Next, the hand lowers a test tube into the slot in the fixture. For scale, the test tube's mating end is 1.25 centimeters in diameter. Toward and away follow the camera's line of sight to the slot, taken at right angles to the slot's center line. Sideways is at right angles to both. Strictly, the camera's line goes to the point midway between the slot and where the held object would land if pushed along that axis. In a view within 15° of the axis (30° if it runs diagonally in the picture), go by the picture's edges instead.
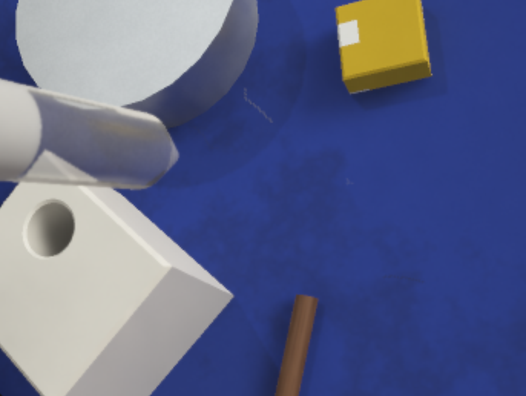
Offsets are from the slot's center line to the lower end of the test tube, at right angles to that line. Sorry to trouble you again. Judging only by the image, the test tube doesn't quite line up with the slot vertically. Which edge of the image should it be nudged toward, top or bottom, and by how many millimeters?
Bottom, 24.7 mm
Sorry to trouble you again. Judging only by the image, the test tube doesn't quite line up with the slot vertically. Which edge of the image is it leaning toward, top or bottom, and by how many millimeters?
Top, 24.7 mm
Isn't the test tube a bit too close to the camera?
Yes
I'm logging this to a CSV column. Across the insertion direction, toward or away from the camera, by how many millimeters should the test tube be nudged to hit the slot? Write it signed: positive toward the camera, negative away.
-36.9
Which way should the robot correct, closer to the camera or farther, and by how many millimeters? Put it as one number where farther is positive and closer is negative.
+36.9 mm
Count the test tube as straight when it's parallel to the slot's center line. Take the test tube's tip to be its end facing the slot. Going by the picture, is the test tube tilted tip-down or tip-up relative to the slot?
tip-up
